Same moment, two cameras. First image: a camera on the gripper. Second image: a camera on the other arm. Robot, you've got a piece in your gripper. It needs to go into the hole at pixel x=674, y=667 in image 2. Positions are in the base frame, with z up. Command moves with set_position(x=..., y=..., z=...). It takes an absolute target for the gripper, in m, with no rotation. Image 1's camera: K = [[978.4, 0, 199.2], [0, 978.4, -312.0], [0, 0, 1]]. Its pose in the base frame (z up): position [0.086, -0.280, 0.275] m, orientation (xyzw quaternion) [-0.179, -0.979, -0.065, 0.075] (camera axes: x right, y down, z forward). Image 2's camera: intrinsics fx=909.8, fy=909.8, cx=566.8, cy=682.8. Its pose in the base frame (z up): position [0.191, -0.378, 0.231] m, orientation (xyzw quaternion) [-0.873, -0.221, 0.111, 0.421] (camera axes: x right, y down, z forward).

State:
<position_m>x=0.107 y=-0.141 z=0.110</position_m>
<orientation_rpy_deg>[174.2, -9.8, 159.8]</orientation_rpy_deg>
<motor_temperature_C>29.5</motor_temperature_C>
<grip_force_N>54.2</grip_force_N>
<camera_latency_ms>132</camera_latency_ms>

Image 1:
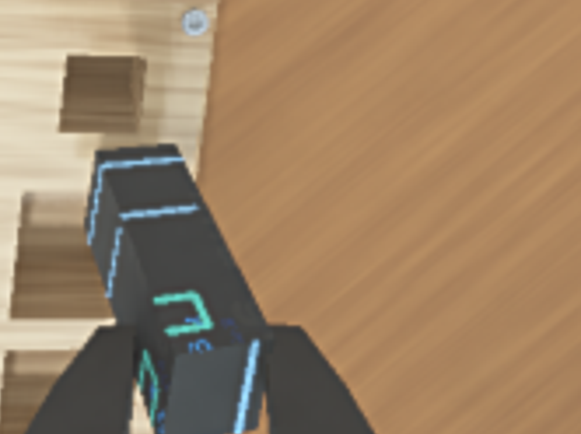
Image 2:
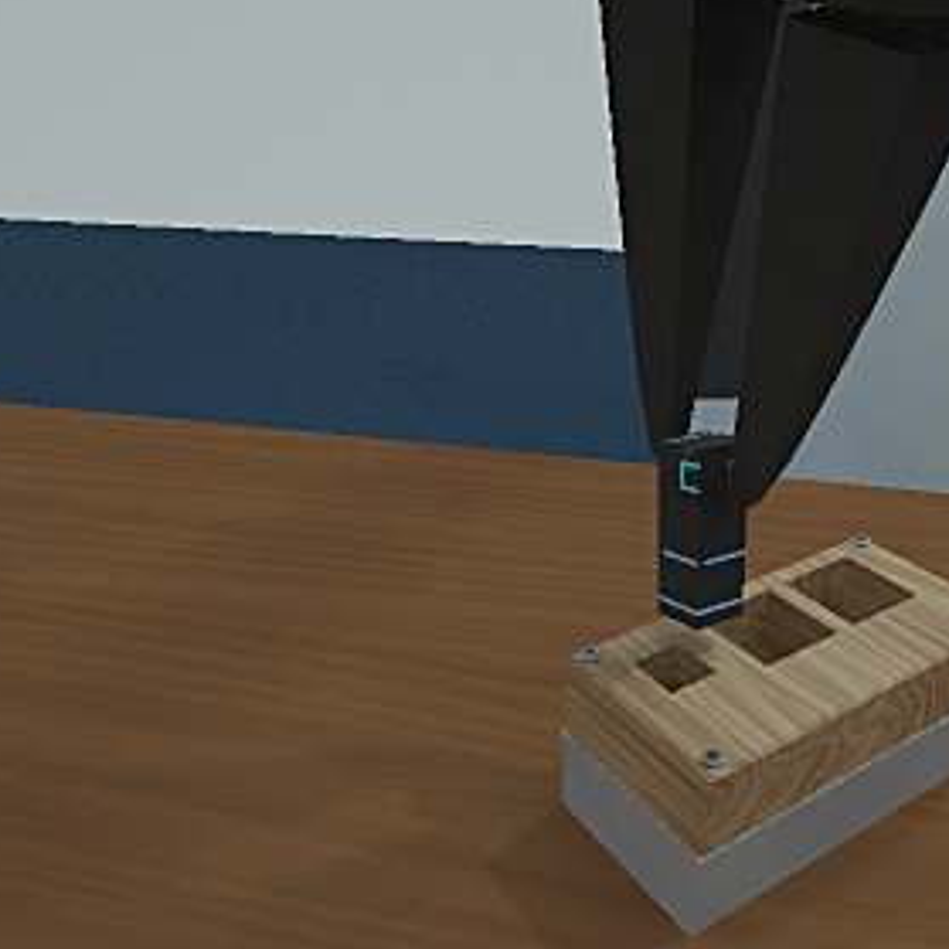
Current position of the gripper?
x=0.107 y=-0.141 z=0.110

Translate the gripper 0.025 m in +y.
set_position(x=0.107, y=-0.116, z=0.110)
